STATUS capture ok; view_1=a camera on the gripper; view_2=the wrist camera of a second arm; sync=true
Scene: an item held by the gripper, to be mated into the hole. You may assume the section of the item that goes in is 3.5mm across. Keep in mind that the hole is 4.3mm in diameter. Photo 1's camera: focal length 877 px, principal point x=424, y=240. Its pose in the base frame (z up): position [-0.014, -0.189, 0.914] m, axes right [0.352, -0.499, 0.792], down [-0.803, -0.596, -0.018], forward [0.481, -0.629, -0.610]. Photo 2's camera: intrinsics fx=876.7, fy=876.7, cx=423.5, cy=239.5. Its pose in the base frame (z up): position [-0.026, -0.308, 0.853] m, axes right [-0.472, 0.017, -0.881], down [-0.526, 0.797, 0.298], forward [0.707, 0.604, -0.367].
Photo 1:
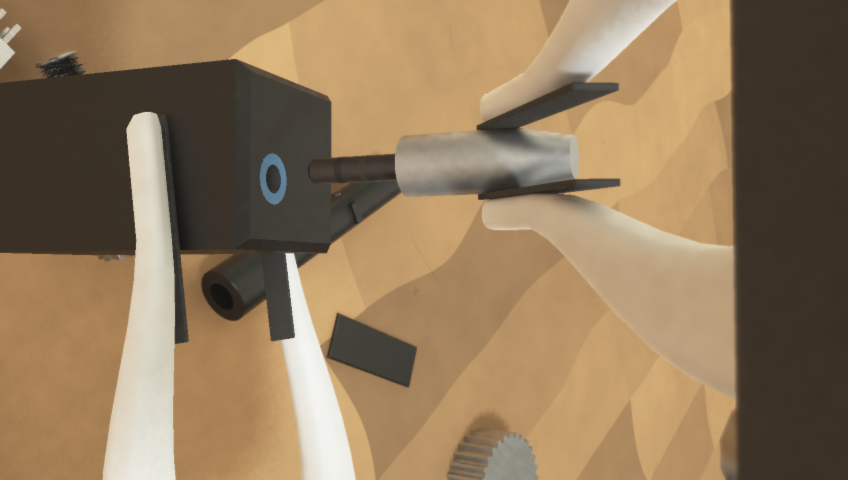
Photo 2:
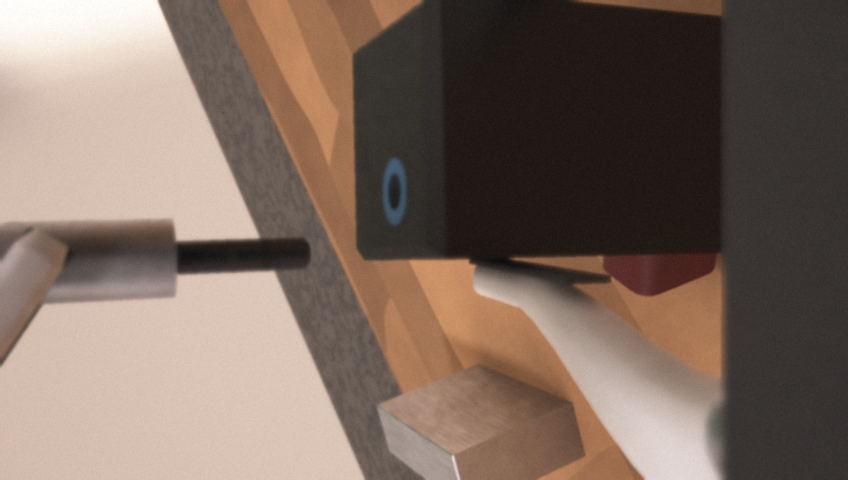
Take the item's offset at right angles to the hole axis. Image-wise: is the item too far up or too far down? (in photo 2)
Too far down
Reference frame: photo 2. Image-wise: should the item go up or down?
Up
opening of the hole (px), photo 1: x=273, y=179
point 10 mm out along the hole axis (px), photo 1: x=334, y=176
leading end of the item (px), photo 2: x=307, y=253
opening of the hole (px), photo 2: x=394, y=191
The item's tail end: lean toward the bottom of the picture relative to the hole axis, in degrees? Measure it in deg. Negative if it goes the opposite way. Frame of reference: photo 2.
1
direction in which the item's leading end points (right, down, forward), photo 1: [-0.93, 0.02, 0.37]
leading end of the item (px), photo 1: x=312, y=171
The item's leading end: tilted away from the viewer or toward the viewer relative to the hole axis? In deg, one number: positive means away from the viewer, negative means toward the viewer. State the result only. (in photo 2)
0
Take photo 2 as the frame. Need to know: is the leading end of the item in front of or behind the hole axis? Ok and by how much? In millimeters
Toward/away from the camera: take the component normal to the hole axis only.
in front, 0.3 mm
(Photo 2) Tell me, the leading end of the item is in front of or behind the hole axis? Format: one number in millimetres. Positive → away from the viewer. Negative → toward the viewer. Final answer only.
-0.3
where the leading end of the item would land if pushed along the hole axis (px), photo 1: x=248, y=174
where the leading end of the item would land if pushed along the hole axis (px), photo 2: x=396, y=251
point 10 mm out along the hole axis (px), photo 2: x=307, y=191
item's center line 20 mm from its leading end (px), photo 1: x=450, y=163
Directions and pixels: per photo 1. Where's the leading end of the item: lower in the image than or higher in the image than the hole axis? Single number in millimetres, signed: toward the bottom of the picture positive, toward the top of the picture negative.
-0.8
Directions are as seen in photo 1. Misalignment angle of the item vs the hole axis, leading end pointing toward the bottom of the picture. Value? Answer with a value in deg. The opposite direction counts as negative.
1
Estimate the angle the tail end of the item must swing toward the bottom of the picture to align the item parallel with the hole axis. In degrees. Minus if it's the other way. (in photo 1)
1
